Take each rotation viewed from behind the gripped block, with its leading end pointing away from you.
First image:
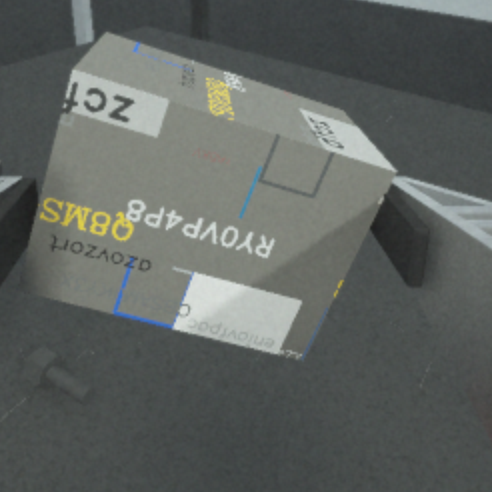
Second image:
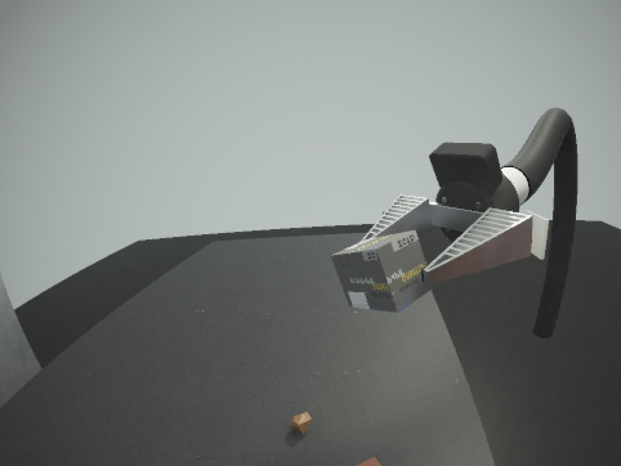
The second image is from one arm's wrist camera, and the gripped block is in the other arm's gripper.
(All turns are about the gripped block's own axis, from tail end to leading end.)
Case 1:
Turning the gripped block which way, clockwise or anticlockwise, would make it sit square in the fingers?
anticlockwise

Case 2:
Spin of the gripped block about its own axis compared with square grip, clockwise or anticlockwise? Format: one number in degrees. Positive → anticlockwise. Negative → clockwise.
-18.4
